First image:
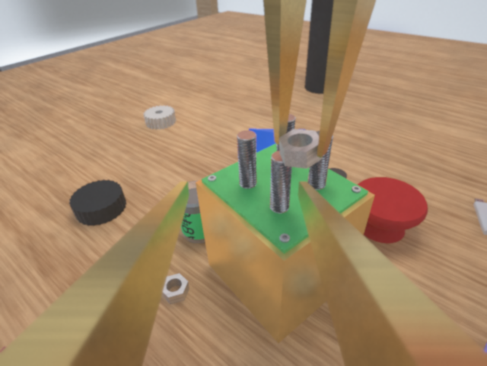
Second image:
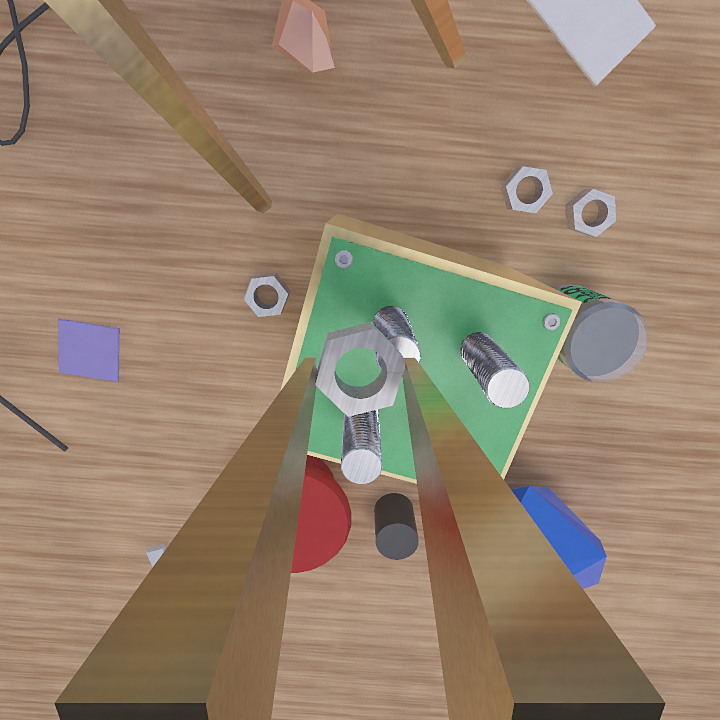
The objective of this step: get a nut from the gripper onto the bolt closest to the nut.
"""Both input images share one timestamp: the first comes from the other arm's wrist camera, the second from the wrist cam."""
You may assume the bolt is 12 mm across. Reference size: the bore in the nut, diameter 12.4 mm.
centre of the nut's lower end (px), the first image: [300, 156]
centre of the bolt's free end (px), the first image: [281, 156]
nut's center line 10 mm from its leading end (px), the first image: [300, 140]
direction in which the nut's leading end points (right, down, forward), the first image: [0.13, 0.76, 0.64]
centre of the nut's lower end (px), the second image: [358, 363]
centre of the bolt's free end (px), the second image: [398, 357]
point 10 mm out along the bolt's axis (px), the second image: [401, 369]
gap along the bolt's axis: 2.9 mm
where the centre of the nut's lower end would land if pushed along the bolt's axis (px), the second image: [358, 359]
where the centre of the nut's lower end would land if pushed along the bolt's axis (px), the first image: [300, 161]

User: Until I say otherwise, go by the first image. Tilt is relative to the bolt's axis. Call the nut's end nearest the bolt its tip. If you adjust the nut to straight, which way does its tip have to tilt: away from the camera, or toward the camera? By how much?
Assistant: Toward the camera, 2.4 degrees

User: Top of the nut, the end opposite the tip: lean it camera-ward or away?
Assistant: Away

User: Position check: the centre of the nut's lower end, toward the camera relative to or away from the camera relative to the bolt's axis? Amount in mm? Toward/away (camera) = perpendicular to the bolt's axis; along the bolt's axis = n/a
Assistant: 4.0 mm toward

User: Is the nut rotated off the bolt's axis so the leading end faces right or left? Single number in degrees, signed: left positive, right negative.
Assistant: -5.3
